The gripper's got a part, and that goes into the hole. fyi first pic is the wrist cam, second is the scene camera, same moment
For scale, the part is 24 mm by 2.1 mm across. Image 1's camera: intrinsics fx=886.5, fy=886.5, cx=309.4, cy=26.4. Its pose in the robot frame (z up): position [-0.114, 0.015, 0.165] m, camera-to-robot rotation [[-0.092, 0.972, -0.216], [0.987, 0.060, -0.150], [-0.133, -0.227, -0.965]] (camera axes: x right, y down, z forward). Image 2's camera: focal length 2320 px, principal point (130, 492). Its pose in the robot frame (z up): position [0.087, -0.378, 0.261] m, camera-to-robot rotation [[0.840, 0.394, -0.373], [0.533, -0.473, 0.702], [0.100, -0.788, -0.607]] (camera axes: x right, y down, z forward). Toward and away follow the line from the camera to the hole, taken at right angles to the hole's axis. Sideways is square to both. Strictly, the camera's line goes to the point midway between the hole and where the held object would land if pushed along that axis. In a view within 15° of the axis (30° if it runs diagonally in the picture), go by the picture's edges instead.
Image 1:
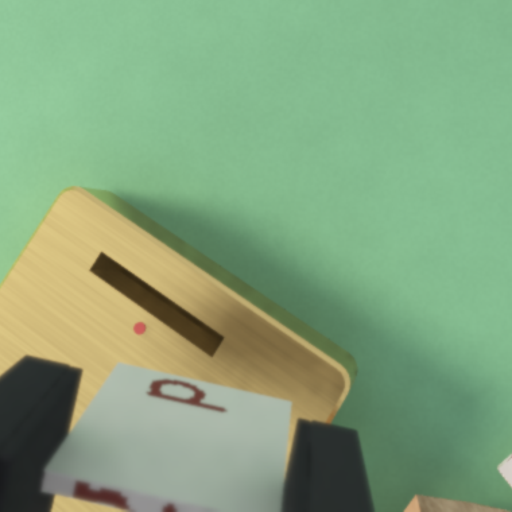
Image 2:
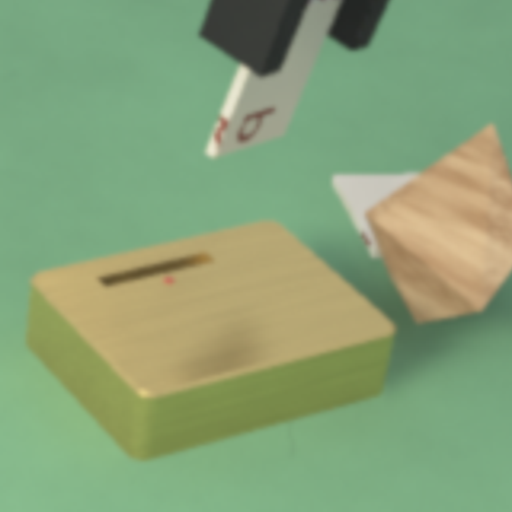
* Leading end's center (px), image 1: (203, 389)
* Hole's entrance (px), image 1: (155, 303)
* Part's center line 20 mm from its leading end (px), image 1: (178, 454)
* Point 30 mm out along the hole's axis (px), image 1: (88, 320)
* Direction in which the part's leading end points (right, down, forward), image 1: [0.02, 0.04, 1.00]
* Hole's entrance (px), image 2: (156, 269)
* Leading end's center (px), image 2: (245, 144)
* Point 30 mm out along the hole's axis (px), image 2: (173, 137)
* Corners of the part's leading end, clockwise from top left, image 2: (205, 153), (275, 130), (283, 136), (213, 158)
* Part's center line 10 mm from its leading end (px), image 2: (263, 101)
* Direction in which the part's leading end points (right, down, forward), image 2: [-0.32, 0.76, 0.57]
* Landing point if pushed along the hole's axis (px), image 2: (229, 252)
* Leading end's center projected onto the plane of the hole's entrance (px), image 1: (241, 363)
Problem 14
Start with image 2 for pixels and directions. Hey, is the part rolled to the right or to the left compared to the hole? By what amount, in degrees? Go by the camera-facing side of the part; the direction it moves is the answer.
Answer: Right, 19°
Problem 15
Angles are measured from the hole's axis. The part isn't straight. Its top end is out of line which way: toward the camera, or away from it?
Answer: away
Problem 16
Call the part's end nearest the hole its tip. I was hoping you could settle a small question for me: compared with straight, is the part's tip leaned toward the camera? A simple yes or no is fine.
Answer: Yes
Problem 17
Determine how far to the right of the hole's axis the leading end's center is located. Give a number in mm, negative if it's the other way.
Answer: 14.0
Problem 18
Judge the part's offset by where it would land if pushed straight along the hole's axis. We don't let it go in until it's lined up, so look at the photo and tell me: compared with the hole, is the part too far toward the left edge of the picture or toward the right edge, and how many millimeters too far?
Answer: Toward the right edge, 14.0 mm
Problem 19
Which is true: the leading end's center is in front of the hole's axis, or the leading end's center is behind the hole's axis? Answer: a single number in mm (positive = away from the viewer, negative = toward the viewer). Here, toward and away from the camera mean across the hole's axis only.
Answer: 10.3
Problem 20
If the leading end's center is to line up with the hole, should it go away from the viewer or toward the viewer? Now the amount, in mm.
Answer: Toward, 10.3 mm
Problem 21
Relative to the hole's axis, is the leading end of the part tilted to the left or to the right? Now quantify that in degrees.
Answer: Left, 13°
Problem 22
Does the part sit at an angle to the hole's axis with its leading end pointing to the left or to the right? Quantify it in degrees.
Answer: Left, 13°
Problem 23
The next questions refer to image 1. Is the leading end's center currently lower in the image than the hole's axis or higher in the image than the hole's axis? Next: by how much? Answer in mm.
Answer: Lower, 14.0 mm
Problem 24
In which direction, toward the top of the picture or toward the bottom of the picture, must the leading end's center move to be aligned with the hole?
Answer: Up
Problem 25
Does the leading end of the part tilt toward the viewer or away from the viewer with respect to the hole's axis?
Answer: Away
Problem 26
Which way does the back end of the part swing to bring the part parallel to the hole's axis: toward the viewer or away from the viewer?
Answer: Away
